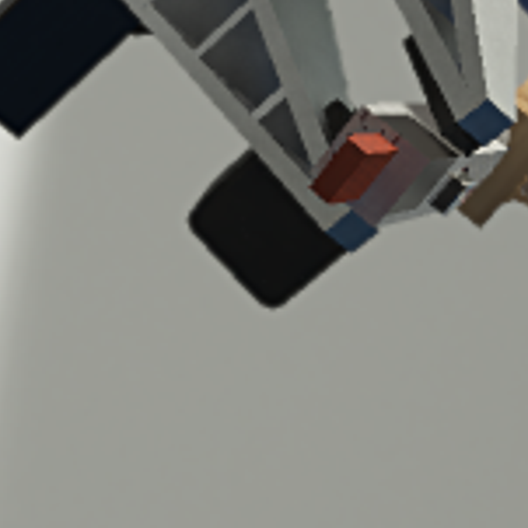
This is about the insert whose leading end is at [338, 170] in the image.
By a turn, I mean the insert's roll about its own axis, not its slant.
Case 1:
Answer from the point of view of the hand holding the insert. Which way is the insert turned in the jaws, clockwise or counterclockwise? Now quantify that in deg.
Clockwise, 11°

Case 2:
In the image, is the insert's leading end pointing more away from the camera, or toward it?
Toward

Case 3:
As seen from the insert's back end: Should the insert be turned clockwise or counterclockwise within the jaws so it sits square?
Counterclockwise

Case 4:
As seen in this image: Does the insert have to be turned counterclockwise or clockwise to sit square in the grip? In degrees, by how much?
Clockwise, 11°
